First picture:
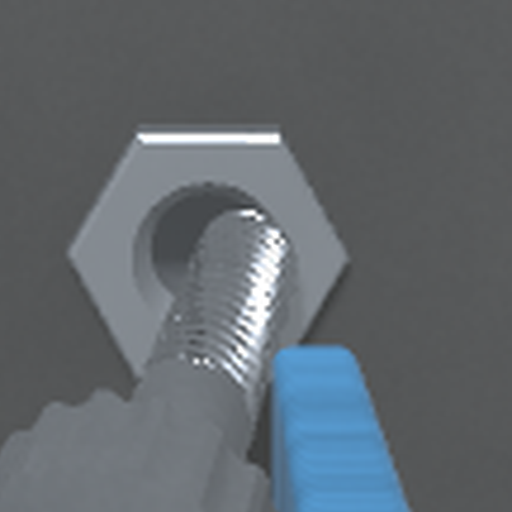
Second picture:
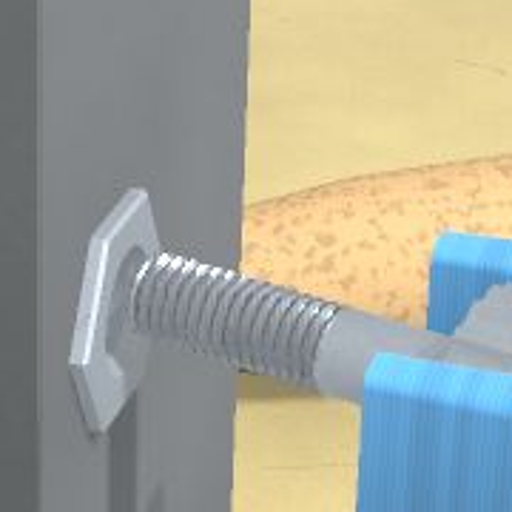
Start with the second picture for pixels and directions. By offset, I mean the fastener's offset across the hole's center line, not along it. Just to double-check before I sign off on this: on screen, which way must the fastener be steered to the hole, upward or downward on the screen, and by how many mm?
Downward, 1.9 mm
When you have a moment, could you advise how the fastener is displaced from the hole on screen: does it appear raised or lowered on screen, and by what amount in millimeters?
Raised, 1.9 mm
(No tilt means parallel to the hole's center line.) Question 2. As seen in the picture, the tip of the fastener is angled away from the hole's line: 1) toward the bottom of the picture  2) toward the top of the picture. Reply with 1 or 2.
2
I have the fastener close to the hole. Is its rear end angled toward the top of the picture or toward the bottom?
Bottom
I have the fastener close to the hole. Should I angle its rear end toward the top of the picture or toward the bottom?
Top
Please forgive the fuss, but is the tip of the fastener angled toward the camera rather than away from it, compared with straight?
No
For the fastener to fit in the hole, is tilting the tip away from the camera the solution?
No
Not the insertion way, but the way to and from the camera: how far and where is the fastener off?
2.3 mm too far from the camera
